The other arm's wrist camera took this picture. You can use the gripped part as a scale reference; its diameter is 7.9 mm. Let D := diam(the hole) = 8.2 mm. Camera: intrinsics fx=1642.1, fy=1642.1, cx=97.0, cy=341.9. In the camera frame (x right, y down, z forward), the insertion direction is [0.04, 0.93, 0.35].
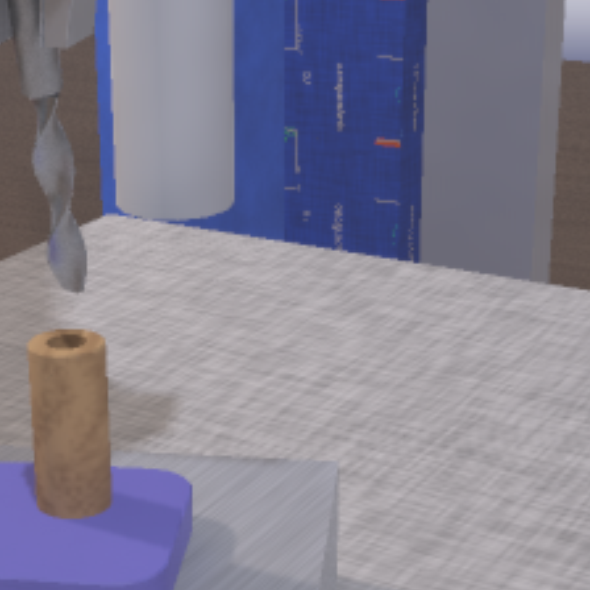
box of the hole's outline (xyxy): [45, 334, 87, 349]
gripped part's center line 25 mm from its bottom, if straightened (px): (64, 161)
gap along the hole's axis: 11.5 mm
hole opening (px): (66, 341)
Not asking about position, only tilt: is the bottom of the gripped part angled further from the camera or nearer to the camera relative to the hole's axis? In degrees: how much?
10 degrees further
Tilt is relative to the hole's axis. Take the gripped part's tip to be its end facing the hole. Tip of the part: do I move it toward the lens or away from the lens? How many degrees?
Toward the lens, 10°
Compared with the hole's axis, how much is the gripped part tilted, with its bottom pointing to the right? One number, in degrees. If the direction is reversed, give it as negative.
5
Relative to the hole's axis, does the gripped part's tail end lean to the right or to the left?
left
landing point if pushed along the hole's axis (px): (73, 340)
